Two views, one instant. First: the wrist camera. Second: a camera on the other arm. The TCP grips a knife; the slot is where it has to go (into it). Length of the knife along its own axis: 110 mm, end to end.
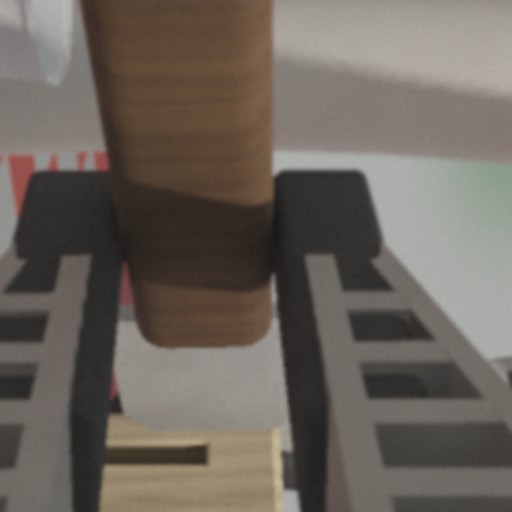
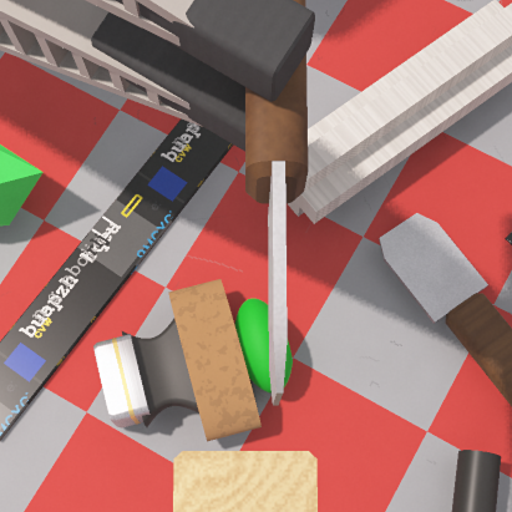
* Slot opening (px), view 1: [121, 453]
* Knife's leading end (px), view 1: [214, 426]
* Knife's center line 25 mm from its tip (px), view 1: [208, 357]
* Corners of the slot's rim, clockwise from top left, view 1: [36, 443], [206, 443], [207, 463], [34, 464]
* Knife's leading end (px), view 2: [277, 399]
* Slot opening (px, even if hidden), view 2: [271, 452]
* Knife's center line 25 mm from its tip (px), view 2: [276, 263]
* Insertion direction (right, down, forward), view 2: [0.00, 0.99, -0.13]
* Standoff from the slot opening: 9.2 mm
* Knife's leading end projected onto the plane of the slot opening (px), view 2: [277, 451]
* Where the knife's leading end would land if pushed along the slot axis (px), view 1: [214, 449]
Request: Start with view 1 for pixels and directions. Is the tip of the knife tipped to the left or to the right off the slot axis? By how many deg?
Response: 2° right
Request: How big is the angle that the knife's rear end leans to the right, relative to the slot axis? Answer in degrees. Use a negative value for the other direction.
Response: -2
